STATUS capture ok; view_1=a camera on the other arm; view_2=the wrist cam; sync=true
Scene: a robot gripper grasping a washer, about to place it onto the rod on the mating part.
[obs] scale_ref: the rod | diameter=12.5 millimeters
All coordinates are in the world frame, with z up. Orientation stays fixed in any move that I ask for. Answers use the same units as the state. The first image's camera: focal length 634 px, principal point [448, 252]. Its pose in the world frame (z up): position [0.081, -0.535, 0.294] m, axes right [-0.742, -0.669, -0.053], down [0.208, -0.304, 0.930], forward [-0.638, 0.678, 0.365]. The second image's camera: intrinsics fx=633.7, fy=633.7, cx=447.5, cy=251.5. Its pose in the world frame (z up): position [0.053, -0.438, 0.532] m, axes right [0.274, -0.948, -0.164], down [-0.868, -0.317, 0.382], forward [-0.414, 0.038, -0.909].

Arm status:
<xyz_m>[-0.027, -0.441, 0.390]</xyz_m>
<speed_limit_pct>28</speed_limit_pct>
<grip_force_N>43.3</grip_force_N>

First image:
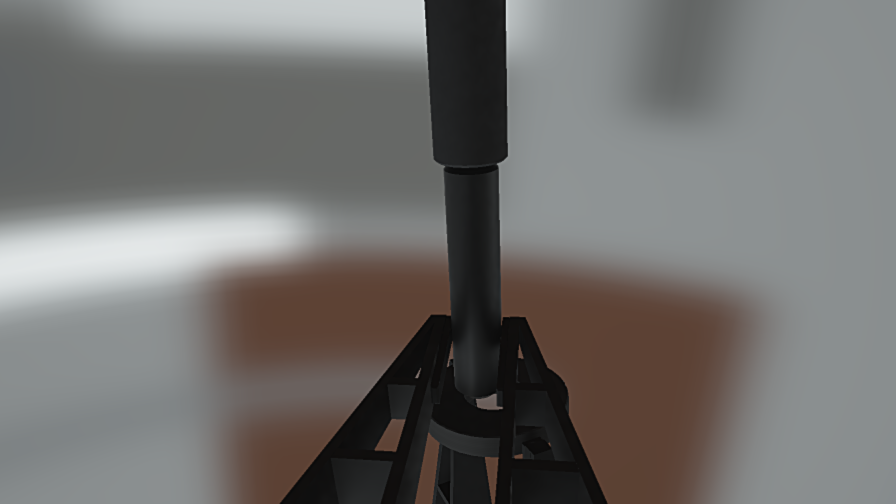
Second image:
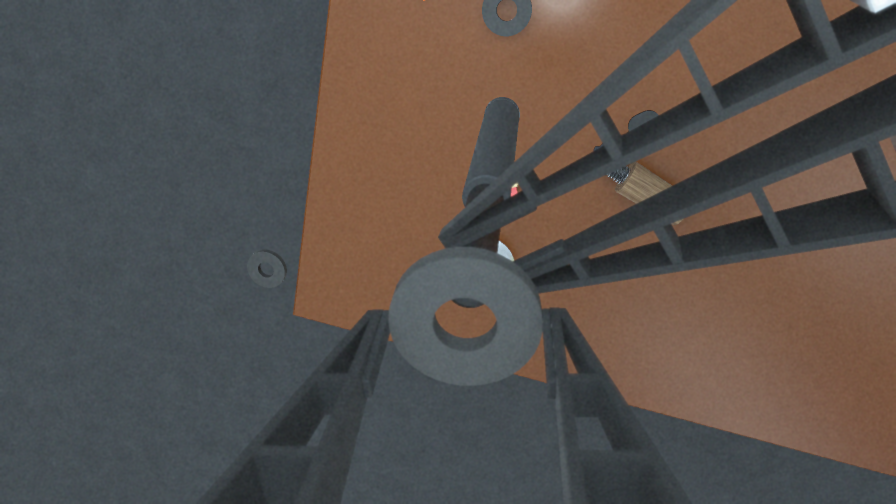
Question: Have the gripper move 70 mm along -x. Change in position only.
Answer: [-0.070, 0.000, 0.000]
